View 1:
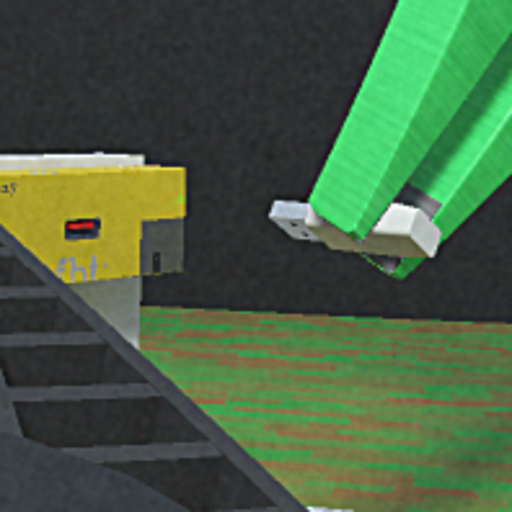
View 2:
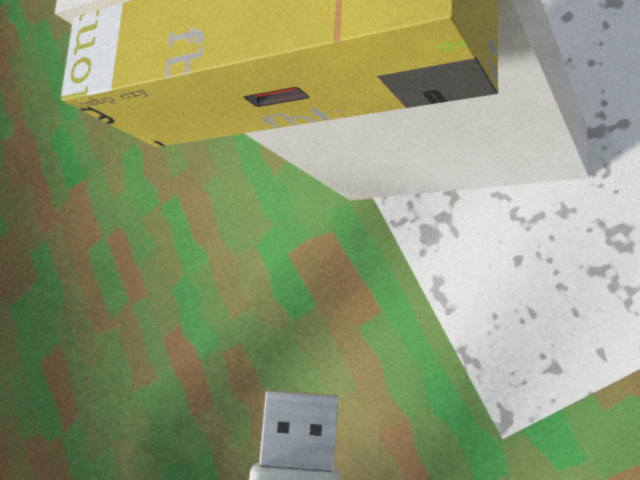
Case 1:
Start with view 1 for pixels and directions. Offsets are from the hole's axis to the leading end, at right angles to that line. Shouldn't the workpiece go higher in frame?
No

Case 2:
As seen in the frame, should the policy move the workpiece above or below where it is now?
Below

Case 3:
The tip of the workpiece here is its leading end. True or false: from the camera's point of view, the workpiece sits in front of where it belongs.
False

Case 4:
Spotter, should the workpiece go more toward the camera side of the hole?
Yes

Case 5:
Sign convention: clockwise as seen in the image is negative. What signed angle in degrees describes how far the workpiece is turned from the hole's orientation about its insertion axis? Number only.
-30
